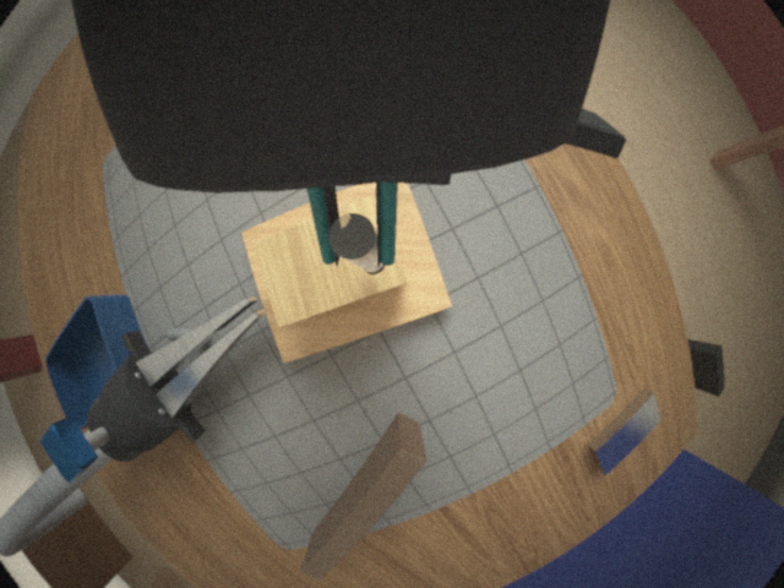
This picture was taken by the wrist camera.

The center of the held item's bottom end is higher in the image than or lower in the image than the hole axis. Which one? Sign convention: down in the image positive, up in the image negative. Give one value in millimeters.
0
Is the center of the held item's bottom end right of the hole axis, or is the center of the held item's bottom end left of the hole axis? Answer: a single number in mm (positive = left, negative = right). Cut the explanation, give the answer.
0
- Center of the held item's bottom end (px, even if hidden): (372, 260)
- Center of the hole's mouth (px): (373, 262)
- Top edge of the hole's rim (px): (373, 249)
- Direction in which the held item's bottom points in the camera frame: [0.00, -0.03, 1.00]
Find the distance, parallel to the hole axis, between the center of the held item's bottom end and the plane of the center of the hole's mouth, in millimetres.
Can't tell exactly from nearly end-on: about 8 to 25 mm. A side view would help.
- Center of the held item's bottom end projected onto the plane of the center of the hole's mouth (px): (373, 262)
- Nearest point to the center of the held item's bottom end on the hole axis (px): (371, 260)
